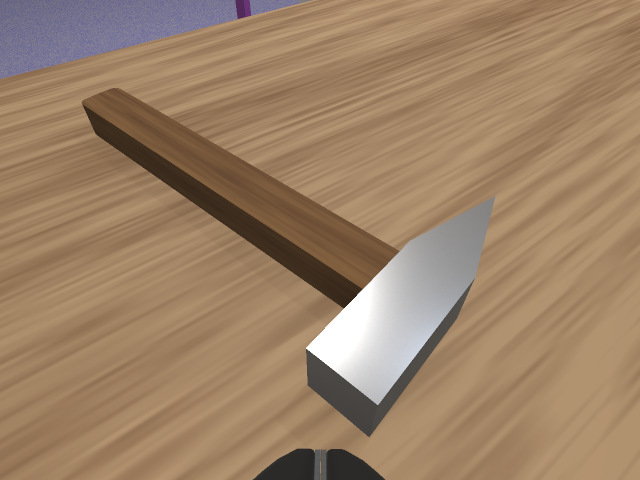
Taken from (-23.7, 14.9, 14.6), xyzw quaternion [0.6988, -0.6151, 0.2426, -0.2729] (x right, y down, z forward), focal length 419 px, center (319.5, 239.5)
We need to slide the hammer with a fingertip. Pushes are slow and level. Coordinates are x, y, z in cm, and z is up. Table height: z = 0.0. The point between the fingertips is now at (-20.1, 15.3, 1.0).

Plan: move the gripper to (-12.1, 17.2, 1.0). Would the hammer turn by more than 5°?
Yes

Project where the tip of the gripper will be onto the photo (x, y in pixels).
(299, 255)

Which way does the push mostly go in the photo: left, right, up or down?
up

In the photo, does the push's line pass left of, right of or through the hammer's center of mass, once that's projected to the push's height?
Left of it

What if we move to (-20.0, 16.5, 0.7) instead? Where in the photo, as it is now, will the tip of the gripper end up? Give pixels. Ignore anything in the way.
(280, 458)

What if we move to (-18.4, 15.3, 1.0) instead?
(327, 405)
